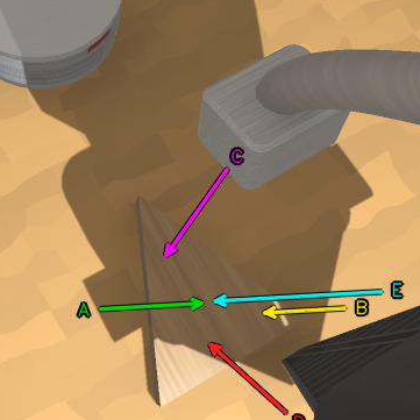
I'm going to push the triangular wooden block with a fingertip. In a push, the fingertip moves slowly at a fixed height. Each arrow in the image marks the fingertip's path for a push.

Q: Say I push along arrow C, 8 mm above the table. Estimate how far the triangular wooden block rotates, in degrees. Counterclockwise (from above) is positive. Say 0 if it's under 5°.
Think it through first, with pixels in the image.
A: The push goes from (227, 169) to (166, 254).
In the image, it goes mostly down.
The center of mass is at (197, 303).
The push's line passes left of the center of mass.
Pushing down, left of the center of mass, turns it counterclockwise.
Answer: 25
